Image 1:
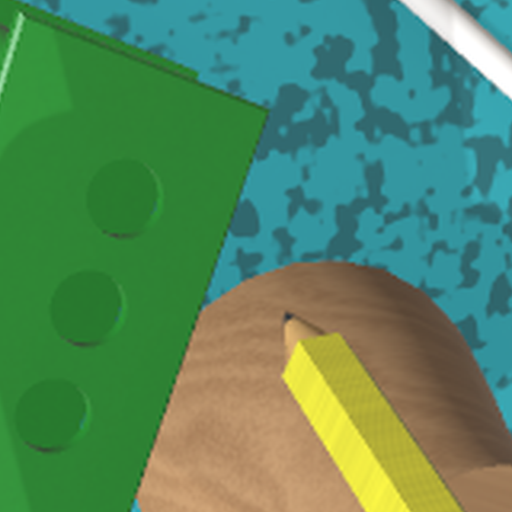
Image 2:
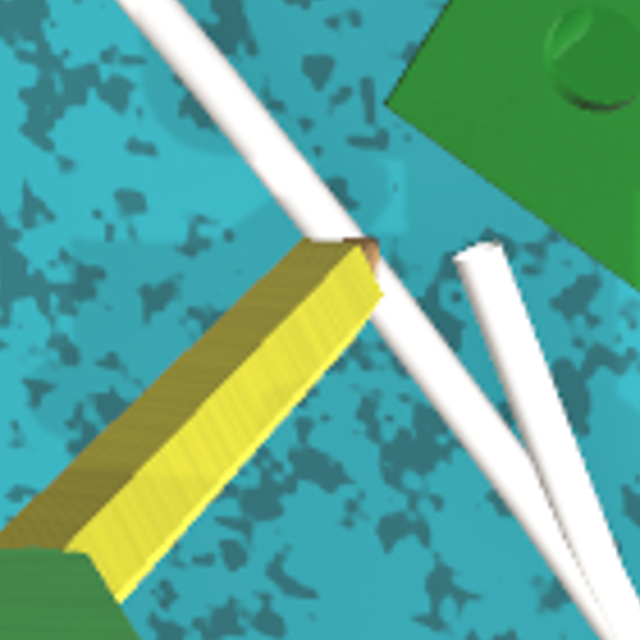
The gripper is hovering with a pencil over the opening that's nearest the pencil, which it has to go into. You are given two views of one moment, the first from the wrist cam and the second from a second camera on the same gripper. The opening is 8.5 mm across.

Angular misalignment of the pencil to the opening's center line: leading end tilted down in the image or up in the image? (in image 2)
Down

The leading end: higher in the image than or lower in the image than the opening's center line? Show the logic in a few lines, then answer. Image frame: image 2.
Leading end at (373, 241), opening at (595, 59)
Gap along the axis ≈ 42.4 mm
Pushed straight in, it lands at (589, 47)
Its miss has a component of 11.1 px up in the image
Scale that way ≈ 12.41 px/mm
Offset = 11.1 / 12.41 = 0.9 mm
Answer: Higher

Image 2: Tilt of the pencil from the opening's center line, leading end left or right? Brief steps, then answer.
Leading end at (373, 241)
50 mm back along its center line: (133, 493)
If it were straight, that would be at (11, 566)
The difference has a component of 117.2 px right
At about 17.18 px/mm, that's 117.2 / 17.18 = 6.8 mm
Its tail end leans asin(6.8 / 50) = 8° that way, so its leading end points left
Answer: Left

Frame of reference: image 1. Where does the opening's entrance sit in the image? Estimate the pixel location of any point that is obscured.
(125, 199)

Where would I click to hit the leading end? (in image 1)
(287, 315)

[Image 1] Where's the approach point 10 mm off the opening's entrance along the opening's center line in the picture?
(158, 221)

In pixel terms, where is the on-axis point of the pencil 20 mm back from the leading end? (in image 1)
(350, 412)

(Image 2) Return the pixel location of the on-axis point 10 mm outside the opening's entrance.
(550, 100)

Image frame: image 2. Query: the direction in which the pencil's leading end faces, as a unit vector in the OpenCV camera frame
[0.37, -0.36, 0.86]

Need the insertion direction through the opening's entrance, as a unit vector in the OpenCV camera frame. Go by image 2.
[0.49, -0.43, 0.75]

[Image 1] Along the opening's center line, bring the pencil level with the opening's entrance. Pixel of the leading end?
(132, 206)
